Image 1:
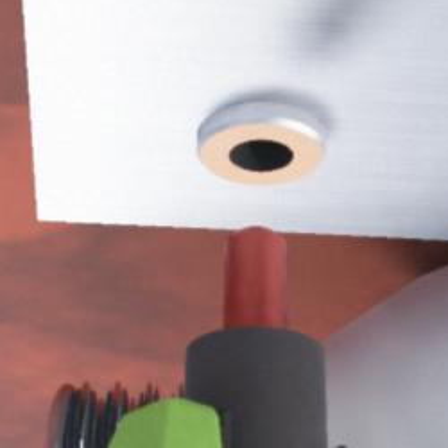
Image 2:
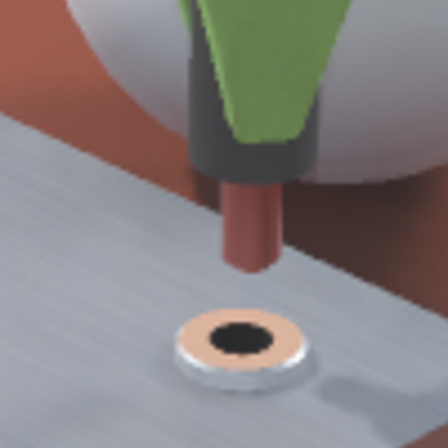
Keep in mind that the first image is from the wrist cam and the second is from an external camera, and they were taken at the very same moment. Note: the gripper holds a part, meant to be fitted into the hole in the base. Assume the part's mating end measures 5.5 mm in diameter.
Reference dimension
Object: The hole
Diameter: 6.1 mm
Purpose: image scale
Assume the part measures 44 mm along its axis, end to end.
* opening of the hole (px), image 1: [261, 155]
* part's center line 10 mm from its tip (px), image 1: [255, 342]
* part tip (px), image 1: [255, 235]
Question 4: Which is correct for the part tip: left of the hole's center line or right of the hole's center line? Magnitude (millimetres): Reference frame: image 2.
0.7 mm right
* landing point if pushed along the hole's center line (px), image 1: [256, 158]
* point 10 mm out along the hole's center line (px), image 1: [261, 254]
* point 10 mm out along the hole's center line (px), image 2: [243, 242]
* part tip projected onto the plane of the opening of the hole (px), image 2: [249, 338]
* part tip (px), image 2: [250, 262]
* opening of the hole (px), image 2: [241, 339]
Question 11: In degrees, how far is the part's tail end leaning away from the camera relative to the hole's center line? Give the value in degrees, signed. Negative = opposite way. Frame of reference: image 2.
0
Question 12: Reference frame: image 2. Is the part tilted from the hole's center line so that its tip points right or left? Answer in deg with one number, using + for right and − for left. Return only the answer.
0
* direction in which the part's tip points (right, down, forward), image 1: [0.00, -0.81, 0.59]
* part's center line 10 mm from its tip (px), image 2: [252, 164]
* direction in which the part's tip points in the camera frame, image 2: [-0.04, 0.81, 0.59]
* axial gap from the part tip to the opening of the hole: 7.9 mm
